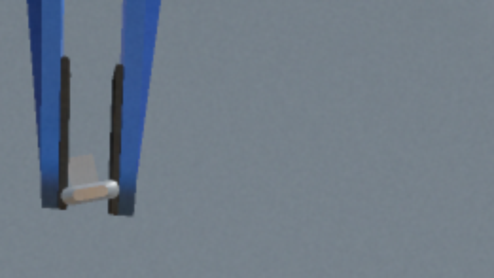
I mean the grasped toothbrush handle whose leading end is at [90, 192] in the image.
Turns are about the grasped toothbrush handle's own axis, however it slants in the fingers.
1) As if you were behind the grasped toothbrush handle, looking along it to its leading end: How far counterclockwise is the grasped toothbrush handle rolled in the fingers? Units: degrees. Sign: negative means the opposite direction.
-15.4

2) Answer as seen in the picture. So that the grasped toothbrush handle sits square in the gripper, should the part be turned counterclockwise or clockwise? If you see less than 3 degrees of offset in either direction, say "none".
clockwise

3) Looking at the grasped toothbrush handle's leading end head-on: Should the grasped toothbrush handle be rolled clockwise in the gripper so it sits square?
yes

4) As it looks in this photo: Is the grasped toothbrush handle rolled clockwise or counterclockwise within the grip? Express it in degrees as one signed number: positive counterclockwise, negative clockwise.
15.4
